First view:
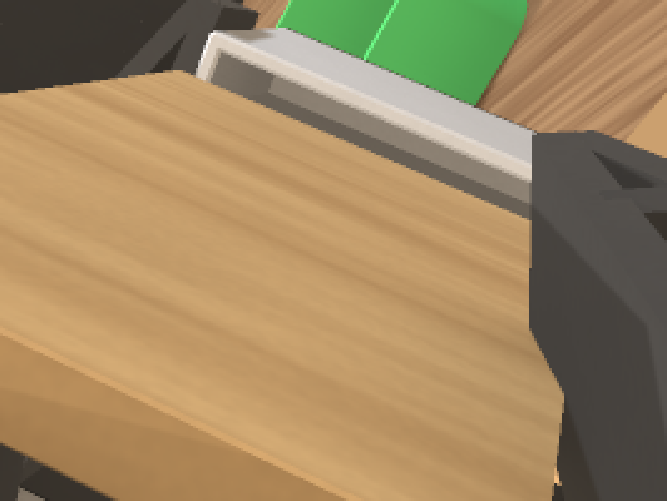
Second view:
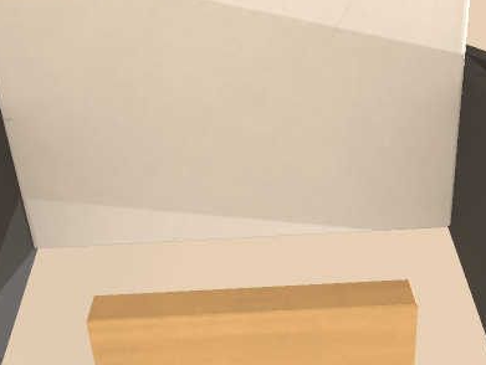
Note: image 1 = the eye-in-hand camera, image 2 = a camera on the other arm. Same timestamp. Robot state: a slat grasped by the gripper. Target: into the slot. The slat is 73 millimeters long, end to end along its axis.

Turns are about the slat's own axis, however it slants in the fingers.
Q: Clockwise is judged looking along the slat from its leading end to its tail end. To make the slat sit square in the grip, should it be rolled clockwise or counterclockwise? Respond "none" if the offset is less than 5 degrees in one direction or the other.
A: clockwise
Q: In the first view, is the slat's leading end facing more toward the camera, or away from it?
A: away
